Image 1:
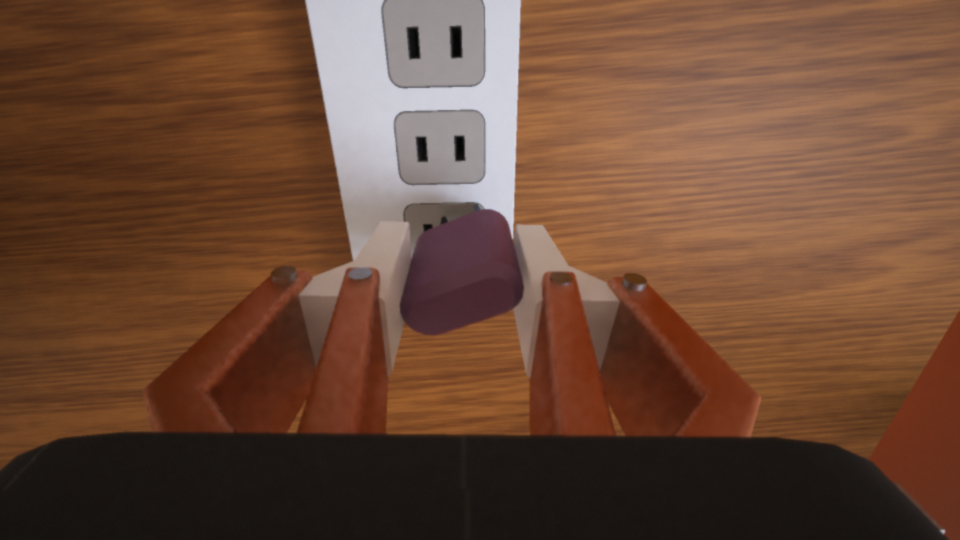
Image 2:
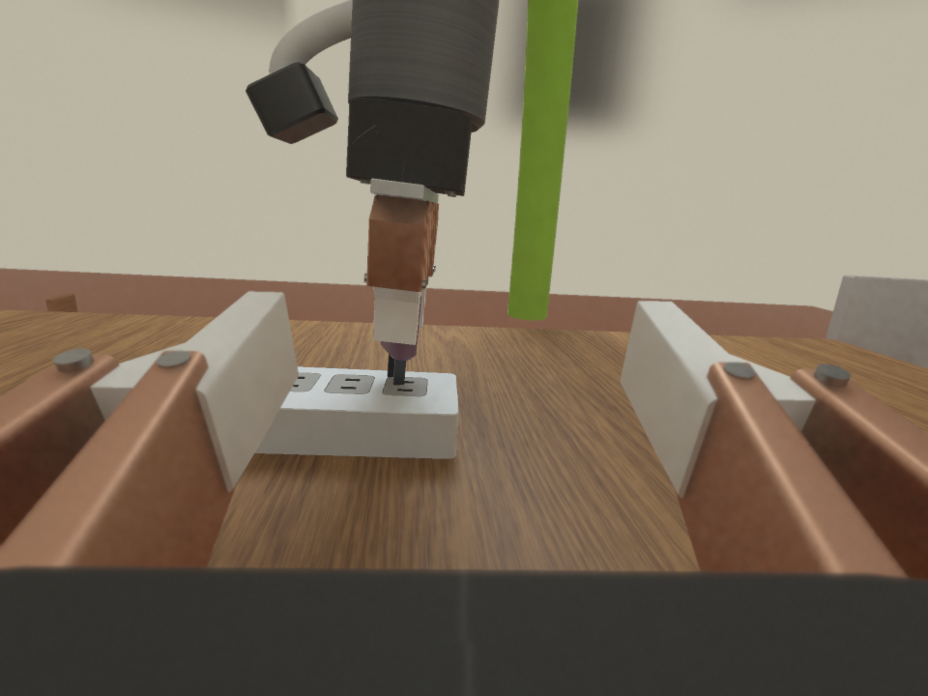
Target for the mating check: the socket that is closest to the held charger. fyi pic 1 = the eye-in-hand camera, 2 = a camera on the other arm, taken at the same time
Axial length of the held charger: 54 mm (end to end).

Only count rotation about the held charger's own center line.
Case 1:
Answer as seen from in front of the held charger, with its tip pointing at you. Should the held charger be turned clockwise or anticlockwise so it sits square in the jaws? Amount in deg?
24° anticlockwise

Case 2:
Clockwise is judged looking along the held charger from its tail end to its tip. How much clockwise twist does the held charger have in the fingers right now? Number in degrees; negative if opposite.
-24

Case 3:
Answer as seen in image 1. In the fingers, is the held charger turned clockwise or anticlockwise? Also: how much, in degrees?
24° anticlockwise

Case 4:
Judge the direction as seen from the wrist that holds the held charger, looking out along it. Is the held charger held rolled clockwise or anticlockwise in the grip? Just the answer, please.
anticlockwise
